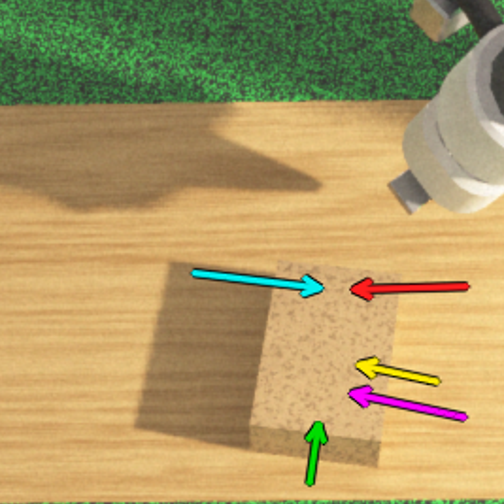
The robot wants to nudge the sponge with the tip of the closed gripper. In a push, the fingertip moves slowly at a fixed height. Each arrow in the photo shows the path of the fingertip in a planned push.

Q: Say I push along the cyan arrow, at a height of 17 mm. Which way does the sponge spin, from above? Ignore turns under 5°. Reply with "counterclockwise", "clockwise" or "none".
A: clockwise

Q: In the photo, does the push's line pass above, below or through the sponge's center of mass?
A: Above it

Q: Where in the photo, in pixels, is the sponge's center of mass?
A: [327, 361]

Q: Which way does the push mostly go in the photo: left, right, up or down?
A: right
